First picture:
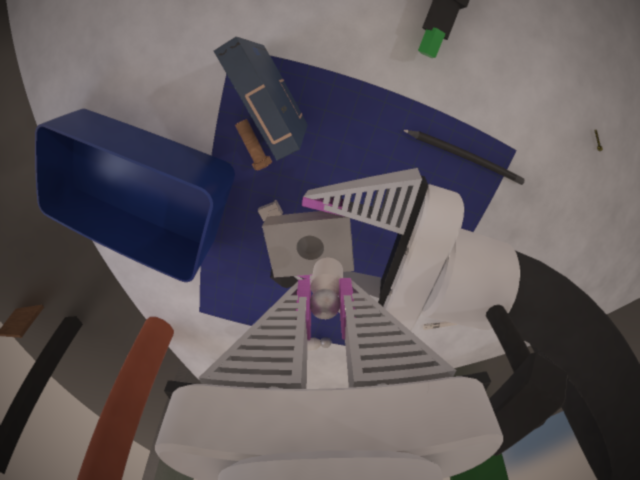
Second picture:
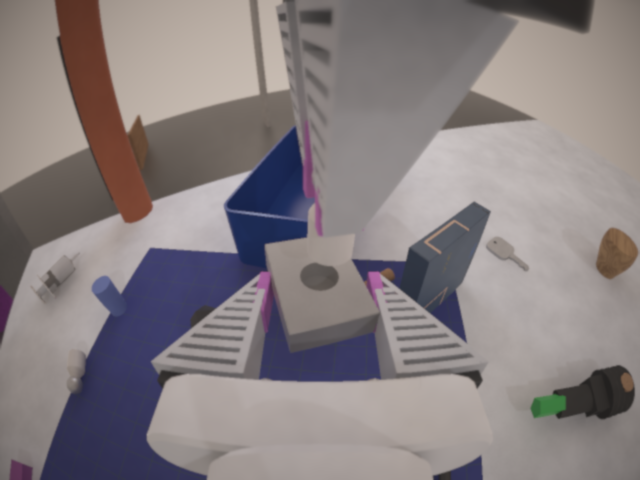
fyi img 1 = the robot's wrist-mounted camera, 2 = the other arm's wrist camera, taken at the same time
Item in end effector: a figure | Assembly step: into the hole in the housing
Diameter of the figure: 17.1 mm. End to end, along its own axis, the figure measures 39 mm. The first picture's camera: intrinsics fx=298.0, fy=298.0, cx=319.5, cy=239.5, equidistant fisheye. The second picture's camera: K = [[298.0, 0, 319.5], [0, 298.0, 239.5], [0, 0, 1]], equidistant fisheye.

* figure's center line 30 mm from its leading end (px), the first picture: [325, 302]
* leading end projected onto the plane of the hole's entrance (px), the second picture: [325, 295]
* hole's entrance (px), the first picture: [310, 248]
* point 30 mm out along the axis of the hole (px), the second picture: [323, 225]
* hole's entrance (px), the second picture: [319, 275]
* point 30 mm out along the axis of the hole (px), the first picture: [306, 273]
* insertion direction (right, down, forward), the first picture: [0.04, -0.46, 0.89]
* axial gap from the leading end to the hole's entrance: 26.5 mm
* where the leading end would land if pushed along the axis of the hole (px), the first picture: [328, 247]
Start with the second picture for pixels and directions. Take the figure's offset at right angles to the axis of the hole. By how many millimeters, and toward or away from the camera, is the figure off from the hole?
11.8 mm toward the camera.
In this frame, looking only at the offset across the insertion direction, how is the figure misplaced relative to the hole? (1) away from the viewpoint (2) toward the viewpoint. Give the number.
2
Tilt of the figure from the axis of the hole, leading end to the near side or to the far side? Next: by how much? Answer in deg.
near side, 2 deg
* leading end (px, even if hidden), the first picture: [328, 269]
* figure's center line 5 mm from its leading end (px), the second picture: [330, 241]
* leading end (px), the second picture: [329, 251]
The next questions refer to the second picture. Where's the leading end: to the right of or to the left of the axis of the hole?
right
